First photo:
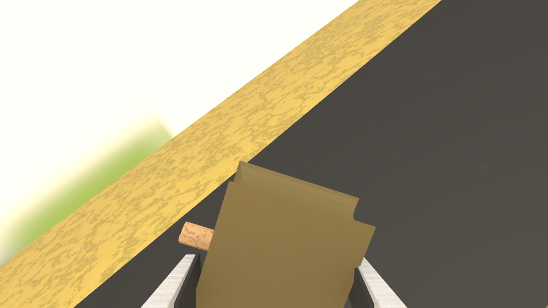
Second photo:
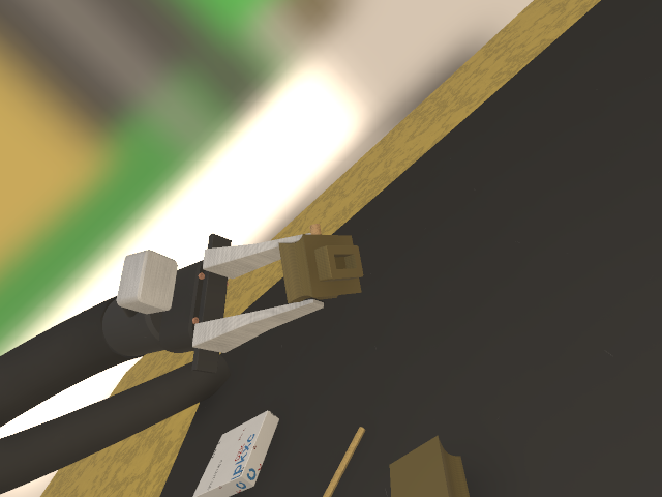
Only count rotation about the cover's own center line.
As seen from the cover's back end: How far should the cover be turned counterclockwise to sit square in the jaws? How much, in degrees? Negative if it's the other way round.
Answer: 18
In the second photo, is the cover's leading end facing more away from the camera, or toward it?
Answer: toward
